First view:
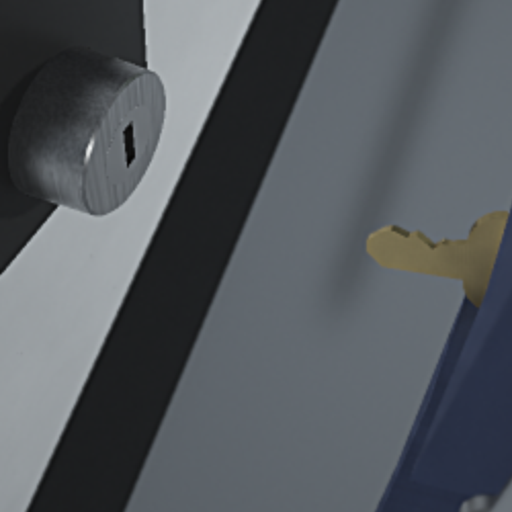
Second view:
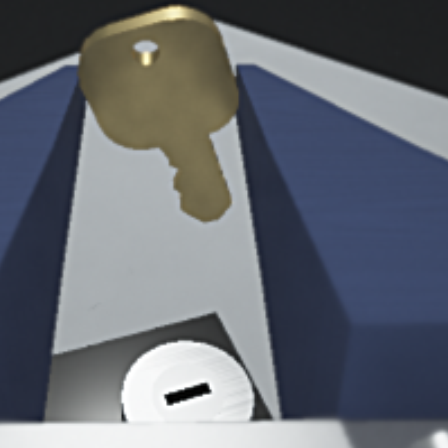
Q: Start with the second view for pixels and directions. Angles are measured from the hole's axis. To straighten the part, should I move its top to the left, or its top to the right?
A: Top to the right

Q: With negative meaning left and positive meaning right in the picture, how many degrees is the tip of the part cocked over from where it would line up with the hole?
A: 16°

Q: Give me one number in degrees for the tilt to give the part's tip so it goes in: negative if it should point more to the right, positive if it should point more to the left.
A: +16°

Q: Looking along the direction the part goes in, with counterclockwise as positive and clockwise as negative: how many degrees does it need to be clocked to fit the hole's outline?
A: 18°

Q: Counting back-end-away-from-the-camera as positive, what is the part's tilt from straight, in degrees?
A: -10 degrees

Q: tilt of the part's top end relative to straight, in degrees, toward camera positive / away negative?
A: +10°

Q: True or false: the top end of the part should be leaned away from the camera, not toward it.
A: True

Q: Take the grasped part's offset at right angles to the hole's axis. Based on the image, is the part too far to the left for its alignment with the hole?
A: No
